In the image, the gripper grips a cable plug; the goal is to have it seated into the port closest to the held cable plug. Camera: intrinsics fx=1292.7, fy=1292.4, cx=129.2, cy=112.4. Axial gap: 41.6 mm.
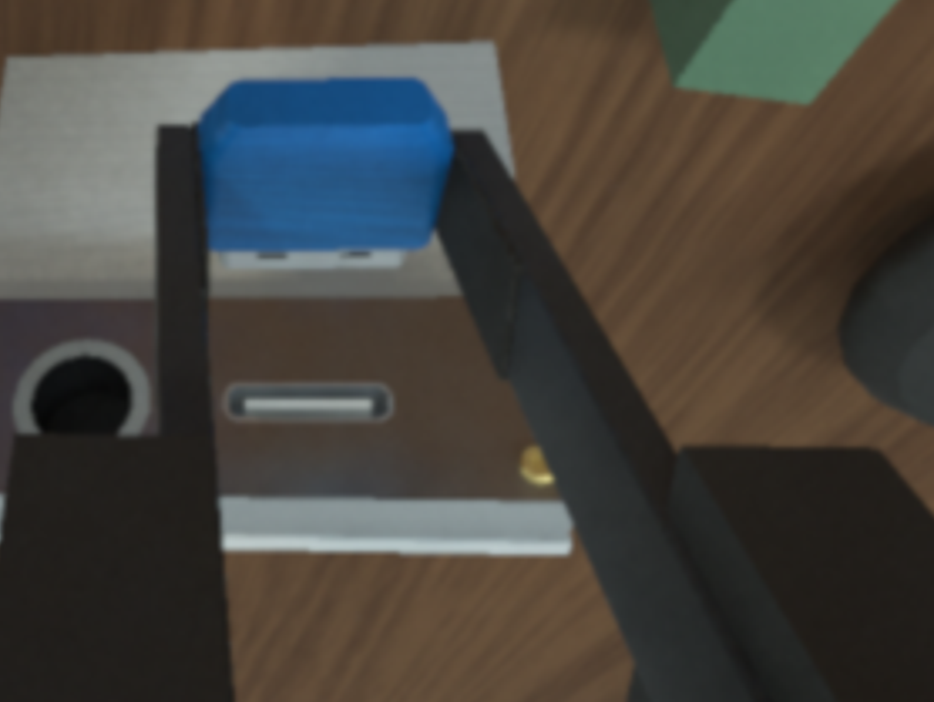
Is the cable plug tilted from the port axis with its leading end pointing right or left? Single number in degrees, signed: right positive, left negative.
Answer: -4
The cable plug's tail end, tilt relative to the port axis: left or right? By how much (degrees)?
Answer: 4° right
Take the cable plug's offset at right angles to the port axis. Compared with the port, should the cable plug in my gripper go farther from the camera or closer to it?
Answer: It should go closer to the camera.
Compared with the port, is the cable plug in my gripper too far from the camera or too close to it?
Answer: It's too far from the camera.
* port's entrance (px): (307, 401)
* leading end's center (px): (310, 253)
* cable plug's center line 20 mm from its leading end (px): (320, 164)
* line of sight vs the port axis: 27°
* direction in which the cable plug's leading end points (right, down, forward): [0.04, 0.65, 0.76]
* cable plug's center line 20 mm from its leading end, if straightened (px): (309, 166)
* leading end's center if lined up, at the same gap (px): (303, 262)
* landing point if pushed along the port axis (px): (313, 393)
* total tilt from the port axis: 4°
